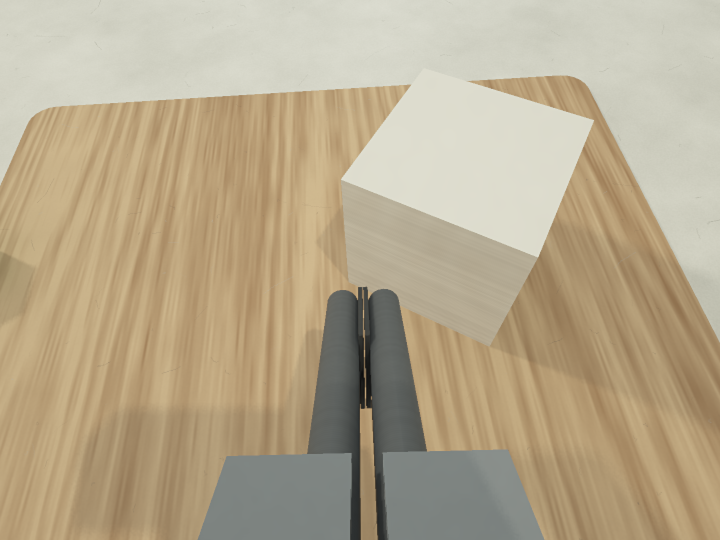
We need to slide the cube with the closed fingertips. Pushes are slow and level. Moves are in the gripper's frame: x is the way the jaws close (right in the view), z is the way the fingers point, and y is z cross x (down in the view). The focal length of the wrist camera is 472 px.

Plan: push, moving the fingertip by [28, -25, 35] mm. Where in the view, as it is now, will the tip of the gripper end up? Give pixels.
[443, 202]

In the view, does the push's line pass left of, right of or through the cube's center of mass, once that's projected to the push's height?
Through it

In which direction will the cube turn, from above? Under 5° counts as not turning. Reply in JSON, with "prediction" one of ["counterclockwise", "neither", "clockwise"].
{"prediction": "neither"}
